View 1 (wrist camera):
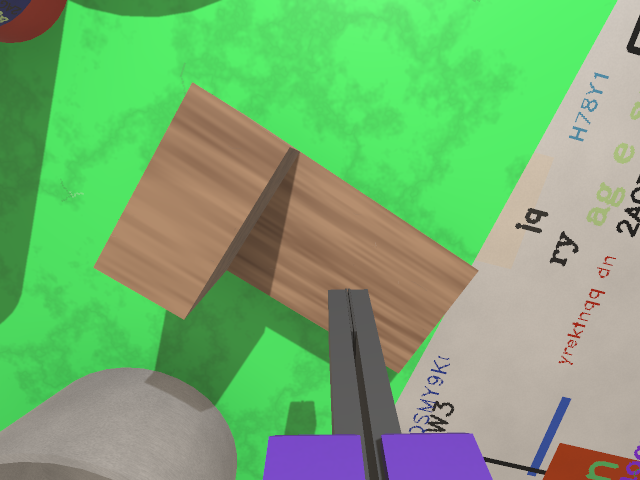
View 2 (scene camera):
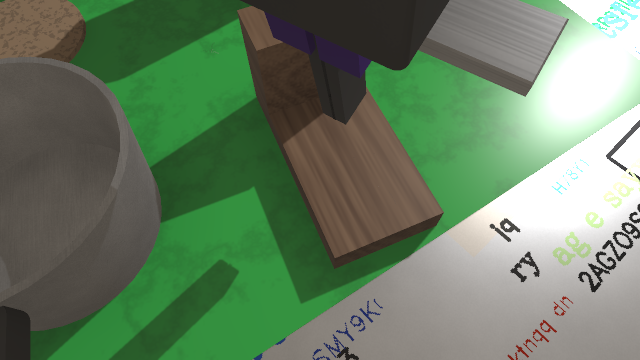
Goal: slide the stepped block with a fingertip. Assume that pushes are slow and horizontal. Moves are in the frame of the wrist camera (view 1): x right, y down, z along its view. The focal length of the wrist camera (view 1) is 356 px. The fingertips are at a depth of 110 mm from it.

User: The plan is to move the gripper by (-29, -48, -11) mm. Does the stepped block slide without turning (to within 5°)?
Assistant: No.

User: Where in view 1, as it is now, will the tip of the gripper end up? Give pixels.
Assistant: (246, 147)

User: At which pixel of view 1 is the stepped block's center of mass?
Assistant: (286, 231)

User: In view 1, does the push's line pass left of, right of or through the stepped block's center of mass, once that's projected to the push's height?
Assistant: Right of it
